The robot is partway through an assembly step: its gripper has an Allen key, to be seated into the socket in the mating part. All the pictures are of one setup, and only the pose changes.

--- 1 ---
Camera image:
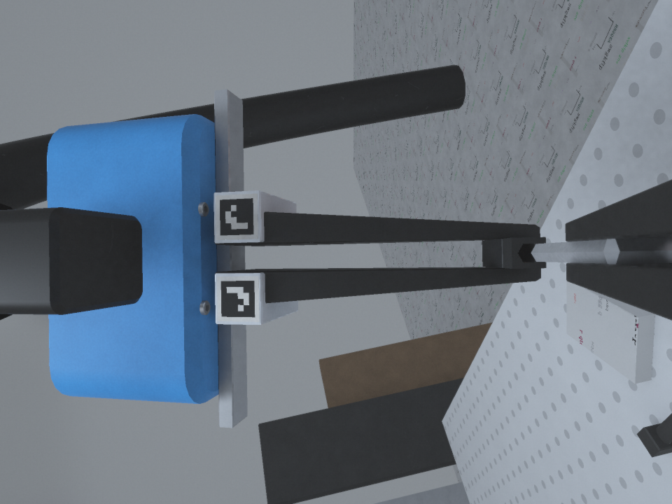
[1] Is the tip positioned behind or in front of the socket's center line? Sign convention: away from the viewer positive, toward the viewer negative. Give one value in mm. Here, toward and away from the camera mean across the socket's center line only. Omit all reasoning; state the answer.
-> 0
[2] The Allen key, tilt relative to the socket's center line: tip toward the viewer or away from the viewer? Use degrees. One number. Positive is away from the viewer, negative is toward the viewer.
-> 0
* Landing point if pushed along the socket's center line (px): [528, 252]
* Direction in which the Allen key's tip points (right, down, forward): [0.01, 0.01, 1.00]
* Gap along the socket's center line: 8 mm

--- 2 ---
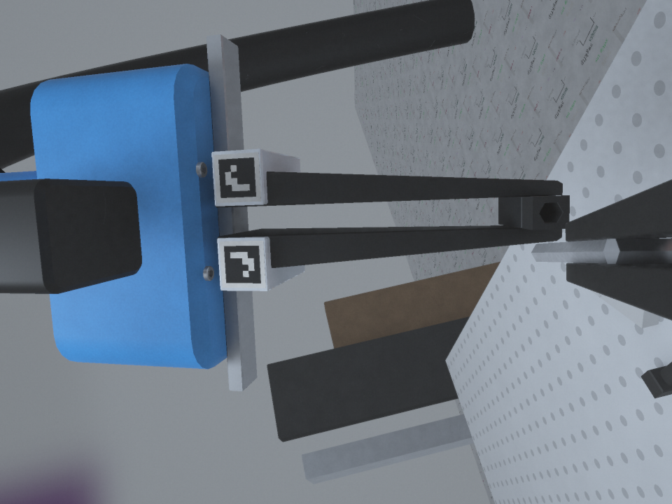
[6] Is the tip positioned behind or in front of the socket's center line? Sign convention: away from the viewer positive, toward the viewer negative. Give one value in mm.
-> -1
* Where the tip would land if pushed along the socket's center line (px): [540, 252]
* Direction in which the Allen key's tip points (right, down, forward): [0.01, 0.01, 1.00]
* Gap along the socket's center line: 0 mm

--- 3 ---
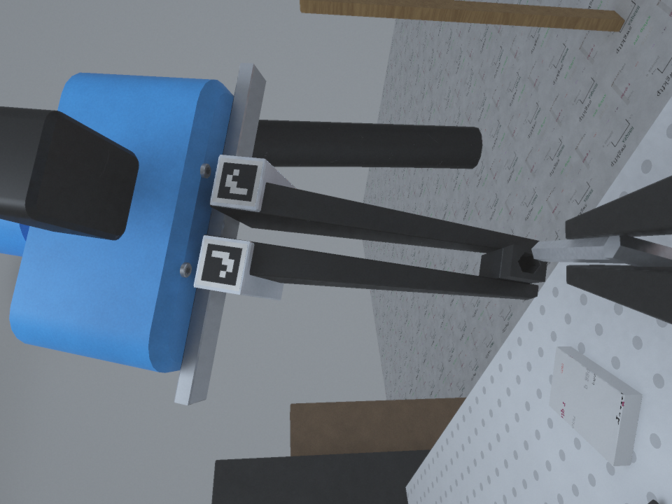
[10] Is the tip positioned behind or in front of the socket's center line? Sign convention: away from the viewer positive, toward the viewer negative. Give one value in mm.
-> 3
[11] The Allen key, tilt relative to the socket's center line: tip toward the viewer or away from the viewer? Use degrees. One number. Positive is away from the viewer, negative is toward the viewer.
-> 2
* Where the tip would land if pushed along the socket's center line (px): [535, 252]
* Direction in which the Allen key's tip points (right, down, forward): [0.01, 0.01, 1.00]
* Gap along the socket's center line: 3 mm

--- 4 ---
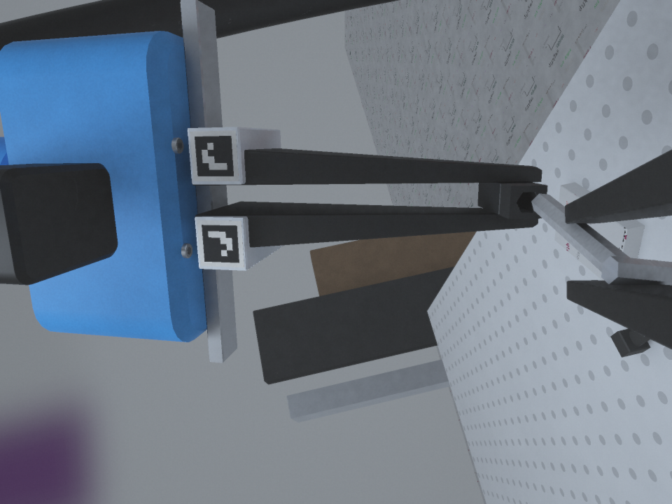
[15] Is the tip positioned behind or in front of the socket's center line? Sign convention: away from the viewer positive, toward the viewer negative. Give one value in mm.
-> 3
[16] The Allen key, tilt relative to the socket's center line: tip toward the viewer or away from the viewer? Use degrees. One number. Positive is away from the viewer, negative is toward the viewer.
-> -5
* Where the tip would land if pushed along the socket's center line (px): [538, 201]
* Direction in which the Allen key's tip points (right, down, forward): [-0.03, -0.44, 0.90]
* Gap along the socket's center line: 2 mm
